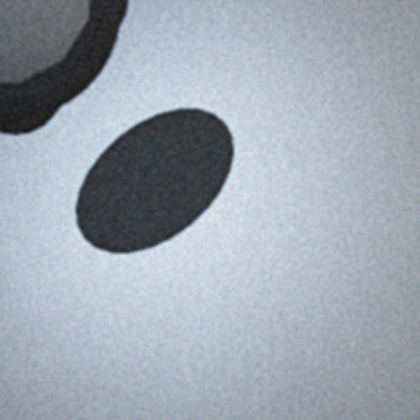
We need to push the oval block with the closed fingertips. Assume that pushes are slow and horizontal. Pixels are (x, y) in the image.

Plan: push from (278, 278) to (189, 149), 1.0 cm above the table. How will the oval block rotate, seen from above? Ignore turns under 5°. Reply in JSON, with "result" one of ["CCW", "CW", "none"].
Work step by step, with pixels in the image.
In the image, it goes mostly up.
The center of mass is at (155, 180).
The push's line passes right of the center of mass.
Pushing up, right of the center of mass, turns it counterclockwise.
Answer: {"result": "CCW"}
